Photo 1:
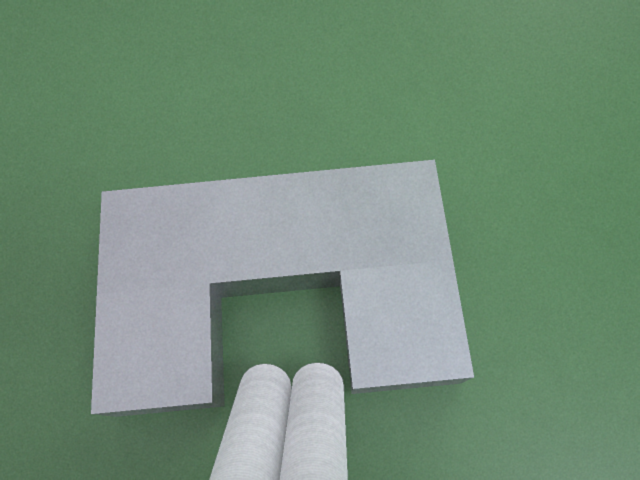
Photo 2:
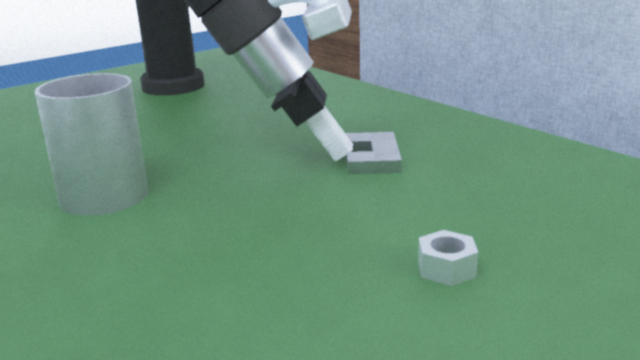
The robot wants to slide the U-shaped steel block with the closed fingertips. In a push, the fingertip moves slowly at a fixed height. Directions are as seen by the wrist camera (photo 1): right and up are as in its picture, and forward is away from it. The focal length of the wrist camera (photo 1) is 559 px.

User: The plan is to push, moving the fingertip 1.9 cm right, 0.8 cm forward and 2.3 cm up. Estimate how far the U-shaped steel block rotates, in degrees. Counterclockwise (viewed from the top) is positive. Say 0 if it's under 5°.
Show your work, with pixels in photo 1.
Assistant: The push goes from (292, 411) to (375, 300).
In photo 1, it goes mostly up.
The center of mass is at (277, 274).
The push's line passes right of the center of mass.
Pushing up, right of the center of mass, turns it counterclockwise.
Answer: 30

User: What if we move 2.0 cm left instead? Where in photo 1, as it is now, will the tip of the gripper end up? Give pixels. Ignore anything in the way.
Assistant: (199, 411)
